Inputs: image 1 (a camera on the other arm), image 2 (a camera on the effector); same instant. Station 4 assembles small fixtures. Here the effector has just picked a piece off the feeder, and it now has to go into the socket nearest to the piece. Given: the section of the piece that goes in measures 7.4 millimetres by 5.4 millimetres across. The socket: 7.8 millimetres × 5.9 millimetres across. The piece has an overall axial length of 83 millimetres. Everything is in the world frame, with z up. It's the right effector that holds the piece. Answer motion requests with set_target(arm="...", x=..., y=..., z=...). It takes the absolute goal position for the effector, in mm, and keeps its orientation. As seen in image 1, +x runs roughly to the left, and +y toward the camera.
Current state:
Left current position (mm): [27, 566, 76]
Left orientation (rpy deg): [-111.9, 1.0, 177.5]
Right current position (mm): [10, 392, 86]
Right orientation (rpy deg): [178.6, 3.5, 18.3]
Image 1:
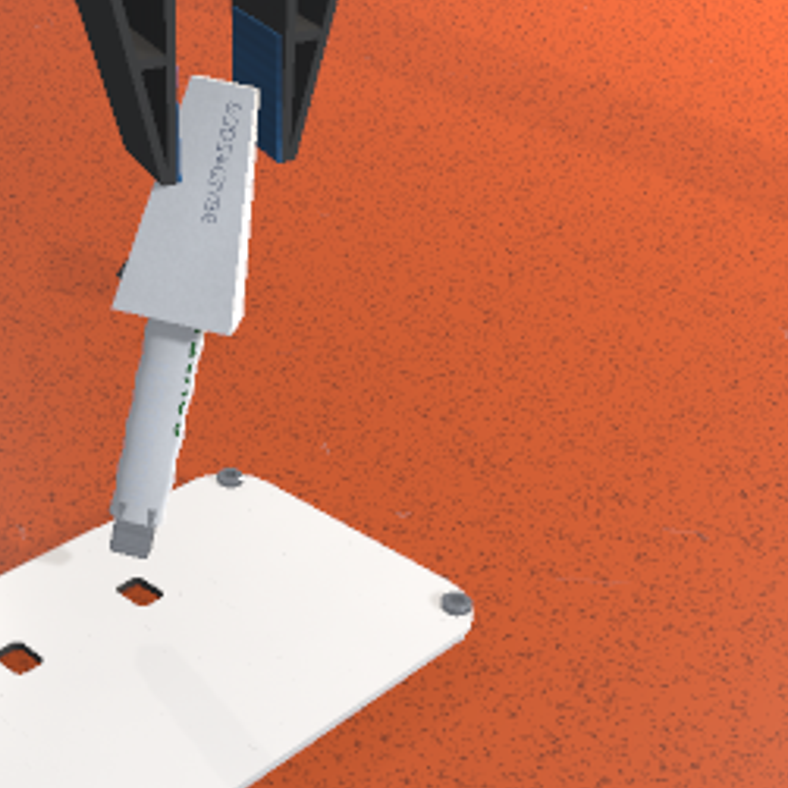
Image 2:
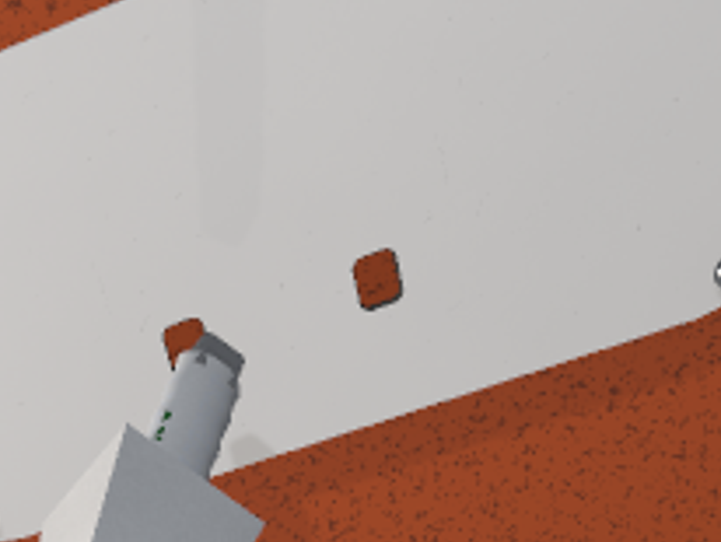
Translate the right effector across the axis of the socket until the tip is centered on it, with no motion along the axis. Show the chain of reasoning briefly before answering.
Now at [10, 392, 86]
Move by [-2, -3, 0]
x: 10 - 2 = 8
y: 392 - 3 = 389
z: 86 + 0 = 86
Answer: set_target(arm="right", x=8, y=389, z=86)
